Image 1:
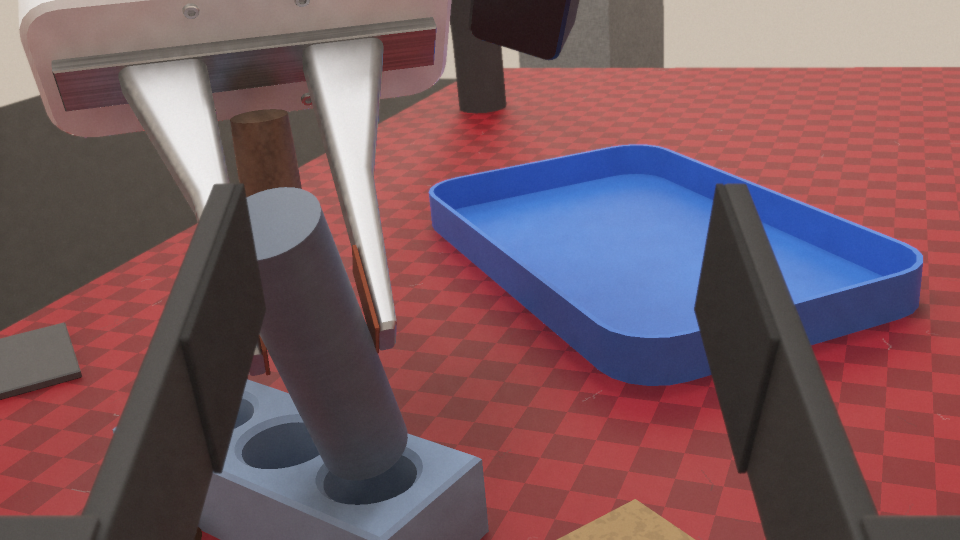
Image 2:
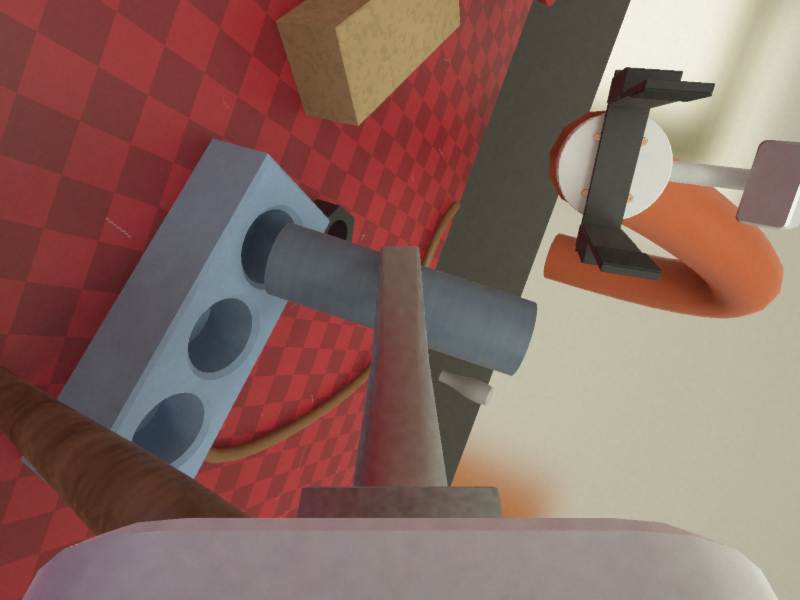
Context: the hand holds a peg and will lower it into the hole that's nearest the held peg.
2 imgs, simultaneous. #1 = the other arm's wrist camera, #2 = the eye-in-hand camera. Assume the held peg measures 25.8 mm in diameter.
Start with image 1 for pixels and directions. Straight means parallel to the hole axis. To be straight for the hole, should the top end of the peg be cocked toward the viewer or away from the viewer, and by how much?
Away from the viewer, 19.0°
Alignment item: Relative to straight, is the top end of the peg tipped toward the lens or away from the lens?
The top end is tipped 19.0° toward the lens.
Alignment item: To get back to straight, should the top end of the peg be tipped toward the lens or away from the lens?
The top end should be tipped 19.0° away from the lens.
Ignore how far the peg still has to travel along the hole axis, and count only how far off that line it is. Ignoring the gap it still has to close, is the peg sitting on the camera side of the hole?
No
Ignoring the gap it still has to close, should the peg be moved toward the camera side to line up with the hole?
Yes
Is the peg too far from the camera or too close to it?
Too far from the camera, by 4.3 mm.
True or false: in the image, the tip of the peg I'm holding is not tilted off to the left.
True
